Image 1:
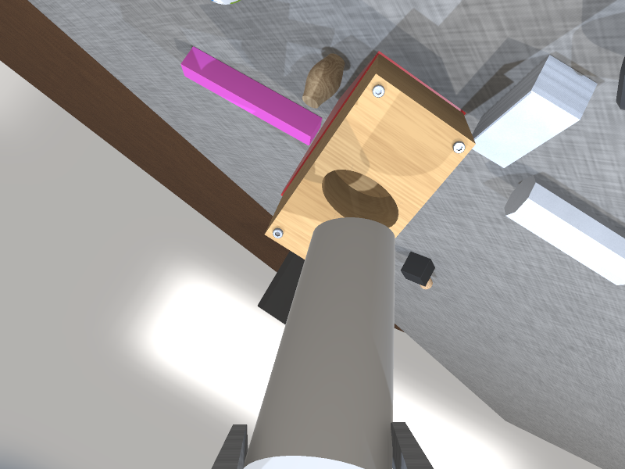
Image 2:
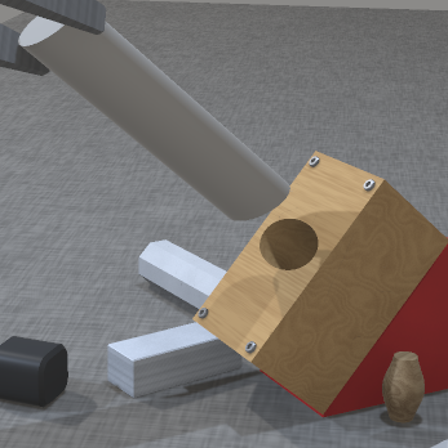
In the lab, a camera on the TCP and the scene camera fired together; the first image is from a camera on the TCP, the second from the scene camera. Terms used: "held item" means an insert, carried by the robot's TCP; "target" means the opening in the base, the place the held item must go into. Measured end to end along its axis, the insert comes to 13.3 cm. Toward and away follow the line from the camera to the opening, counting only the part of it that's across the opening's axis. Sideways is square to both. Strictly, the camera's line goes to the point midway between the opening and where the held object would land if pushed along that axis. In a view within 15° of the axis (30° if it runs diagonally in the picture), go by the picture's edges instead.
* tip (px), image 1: (353, 237)
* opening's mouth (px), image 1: (360, 200)
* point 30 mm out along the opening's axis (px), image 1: (356, 227)
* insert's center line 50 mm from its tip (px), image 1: (344, 298)
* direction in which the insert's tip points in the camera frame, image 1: [0.14, -0.47, 0.87]
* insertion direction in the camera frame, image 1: [0.14, -0.47, 0.87]
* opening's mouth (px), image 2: (288, 243)
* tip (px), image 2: (257, 200)
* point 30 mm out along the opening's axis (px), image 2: (247, 209)
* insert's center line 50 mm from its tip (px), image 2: (185, 138)
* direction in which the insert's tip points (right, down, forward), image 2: [0.66, 0.51, 0.55]
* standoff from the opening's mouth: 26 mm
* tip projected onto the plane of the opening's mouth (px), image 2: (293, 230)
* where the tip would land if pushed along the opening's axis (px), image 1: (357, 212)
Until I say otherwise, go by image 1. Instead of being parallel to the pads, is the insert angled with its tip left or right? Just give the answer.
right
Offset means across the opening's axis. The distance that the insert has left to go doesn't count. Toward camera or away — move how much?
7 mm toward the camera.
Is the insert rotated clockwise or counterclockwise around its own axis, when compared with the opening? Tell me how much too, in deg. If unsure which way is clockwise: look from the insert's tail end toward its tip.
counterclockwise, 34°
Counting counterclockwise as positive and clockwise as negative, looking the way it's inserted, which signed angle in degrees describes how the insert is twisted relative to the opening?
34°
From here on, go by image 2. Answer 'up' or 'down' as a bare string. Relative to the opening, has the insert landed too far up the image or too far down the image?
up
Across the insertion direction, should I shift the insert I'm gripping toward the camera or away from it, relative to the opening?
I should shift it toward the camera.
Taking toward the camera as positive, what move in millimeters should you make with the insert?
4 mm
